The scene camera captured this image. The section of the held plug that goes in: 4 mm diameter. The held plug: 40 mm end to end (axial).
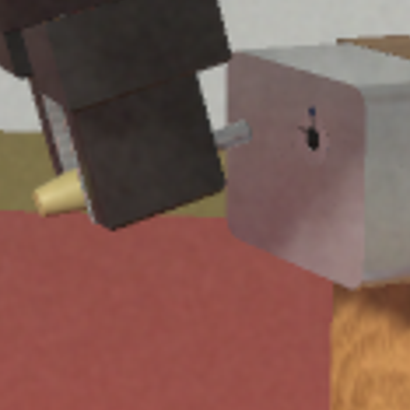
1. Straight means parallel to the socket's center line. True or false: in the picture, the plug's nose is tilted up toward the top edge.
True

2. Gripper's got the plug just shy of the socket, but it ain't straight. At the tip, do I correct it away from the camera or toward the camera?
Away

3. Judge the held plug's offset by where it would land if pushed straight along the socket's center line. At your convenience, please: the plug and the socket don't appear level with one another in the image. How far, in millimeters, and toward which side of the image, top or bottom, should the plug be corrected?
Toward the bottom, 2.6 mm
